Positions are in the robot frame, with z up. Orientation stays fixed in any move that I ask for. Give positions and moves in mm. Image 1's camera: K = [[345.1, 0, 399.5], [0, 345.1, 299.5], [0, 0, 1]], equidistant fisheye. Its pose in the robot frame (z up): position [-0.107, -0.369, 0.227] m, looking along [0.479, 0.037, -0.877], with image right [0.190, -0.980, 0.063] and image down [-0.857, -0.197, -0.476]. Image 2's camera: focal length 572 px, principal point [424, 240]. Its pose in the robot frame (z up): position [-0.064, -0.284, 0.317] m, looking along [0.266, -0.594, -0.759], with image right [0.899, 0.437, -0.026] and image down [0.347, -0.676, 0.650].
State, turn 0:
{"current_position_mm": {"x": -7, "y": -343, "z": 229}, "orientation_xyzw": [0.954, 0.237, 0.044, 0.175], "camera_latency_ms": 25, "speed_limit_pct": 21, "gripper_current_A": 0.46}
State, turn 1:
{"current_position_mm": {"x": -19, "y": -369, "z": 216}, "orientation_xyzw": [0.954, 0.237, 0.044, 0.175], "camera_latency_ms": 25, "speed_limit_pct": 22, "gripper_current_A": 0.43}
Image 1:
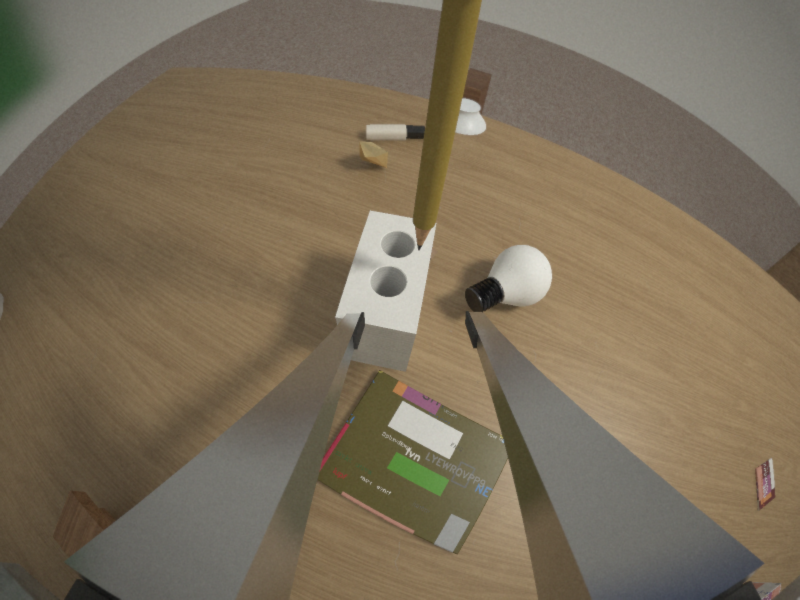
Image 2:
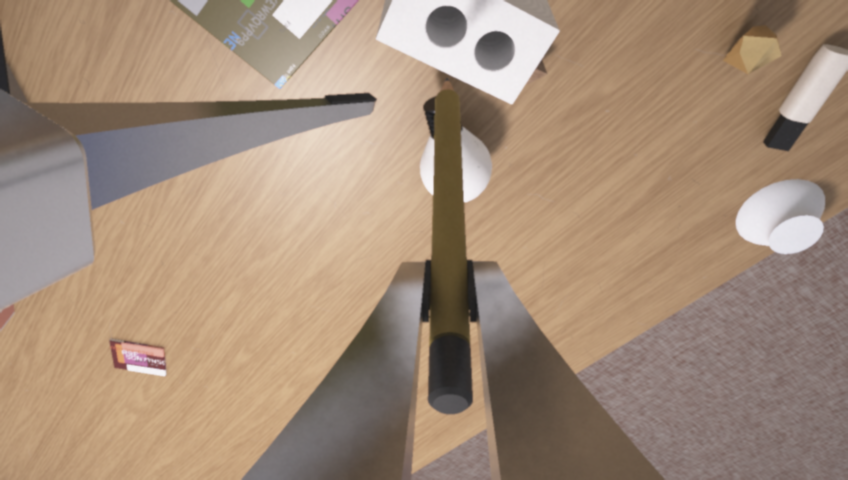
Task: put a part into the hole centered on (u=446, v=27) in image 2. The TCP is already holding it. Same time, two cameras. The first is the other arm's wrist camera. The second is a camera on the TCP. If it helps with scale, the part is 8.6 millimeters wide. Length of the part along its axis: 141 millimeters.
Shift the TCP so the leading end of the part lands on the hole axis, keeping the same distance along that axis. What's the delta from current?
{"x": -6, "y": 11, "z": 0}
